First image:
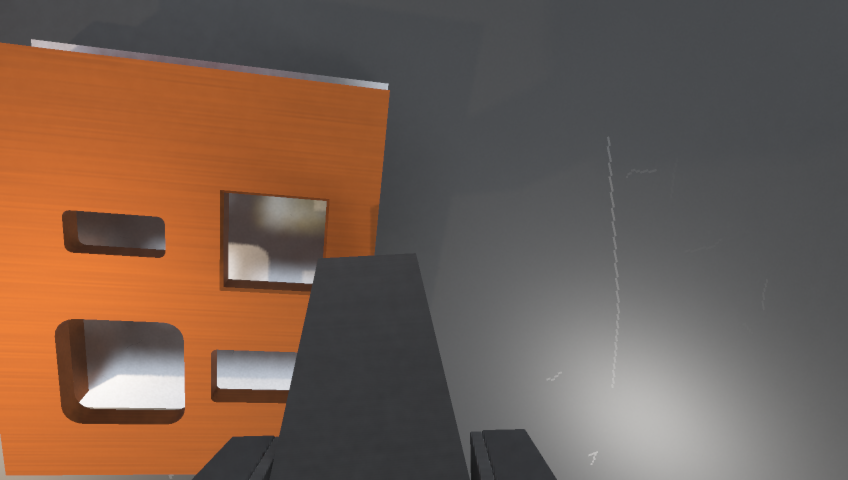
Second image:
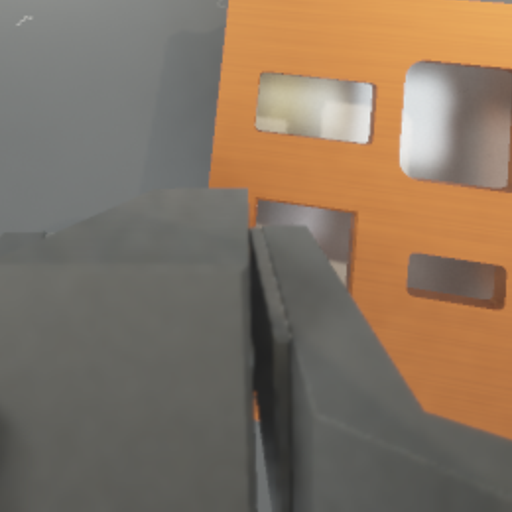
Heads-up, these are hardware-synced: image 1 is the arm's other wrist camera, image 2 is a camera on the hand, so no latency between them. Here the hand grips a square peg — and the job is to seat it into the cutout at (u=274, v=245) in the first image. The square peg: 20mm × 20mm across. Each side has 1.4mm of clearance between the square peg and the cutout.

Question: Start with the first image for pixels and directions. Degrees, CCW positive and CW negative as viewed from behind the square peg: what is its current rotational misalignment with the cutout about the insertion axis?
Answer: 8°

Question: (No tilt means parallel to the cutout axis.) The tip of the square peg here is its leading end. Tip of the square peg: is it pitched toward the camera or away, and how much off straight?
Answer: Toward, 6°

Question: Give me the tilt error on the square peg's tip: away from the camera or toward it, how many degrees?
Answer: Toward the camera, 6°

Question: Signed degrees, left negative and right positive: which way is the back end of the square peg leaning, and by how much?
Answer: -2°

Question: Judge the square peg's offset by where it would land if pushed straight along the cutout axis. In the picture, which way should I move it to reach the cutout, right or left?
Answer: left

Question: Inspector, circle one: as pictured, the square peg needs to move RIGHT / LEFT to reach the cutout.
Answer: Left

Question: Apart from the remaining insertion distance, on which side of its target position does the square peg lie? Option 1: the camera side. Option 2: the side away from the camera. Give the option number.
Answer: 2

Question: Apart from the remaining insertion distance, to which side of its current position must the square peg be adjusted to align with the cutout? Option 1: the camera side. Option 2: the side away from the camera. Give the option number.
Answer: 1

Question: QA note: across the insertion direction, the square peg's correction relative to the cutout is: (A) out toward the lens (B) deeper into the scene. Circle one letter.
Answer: A
